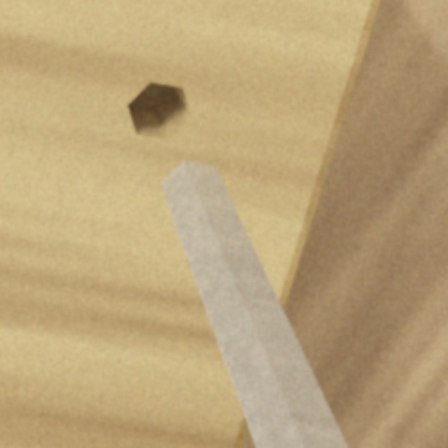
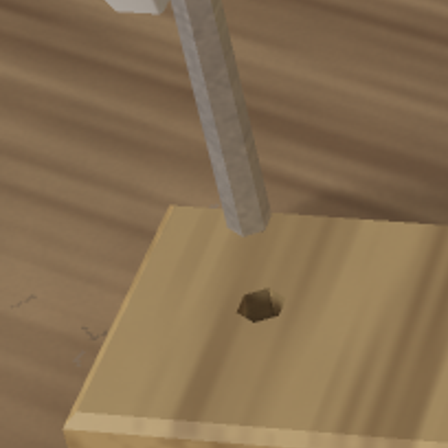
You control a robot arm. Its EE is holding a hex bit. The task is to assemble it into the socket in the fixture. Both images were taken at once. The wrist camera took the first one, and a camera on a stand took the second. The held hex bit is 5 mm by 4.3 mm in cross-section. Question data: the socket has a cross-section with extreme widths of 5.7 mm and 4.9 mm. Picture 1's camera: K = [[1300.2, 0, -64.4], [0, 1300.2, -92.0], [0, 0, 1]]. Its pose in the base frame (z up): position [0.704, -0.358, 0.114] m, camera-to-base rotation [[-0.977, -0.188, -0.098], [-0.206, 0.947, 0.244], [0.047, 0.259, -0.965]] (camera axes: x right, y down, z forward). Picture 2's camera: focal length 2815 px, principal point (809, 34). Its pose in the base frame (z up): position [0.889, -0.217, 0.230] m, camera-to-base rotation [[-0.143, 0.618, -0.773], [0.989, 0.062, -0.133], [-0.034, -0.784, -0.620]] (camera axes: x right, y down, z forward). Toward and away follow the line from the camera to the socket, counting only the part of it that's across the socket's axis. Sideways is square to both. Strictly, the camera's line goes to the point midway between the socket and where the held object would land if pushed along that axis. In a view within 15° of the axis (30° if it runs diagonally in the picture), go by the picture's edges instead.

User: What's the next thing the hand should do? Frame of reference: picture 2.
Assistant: Tilt the hex bit's tail end 2 degrees away from the camera, pivoting on its tip. Shift the hex bit 0.6 mm left. Then slide it straight in.
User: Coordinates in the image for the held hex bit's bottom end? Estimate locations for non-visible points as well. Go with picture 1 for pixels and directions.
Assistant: (191, 186)
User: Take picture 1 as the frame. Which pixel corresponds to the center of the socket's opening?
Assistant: (159, 111)
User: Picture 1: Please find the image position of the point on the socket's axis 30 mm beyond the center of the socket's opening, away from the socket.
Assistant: (259, 304)
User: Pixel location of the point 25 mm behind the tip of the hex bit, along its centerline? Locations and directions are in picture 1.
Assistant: (273, 383)
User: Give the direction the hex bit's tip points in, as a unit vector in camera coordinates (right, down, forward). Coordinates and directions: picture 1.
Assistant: [0.00, -0.25, 0.97]
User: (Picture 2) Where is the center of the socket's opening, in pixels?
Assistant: (261, 305)
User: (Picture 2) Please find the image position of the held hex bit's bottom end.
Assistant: (249, 222)
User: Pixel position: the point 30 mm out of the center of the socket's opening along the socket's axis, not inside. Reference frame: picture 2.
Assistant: (217, 100)
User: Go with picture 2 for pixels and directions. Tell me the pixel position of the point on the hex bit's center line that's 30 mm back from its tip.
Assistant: (200, 16)
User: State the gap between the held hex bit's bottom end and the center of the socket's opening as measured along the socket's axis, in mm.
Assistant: 12.6 mm
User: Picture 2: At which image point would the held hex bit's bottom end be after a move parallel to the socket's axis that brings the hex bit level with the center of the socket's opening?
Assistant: (267, 305)
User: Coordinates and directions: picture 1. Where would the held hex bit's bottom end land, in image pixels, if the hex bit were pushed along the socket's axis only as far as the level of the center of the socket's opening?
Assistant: (157, 118)
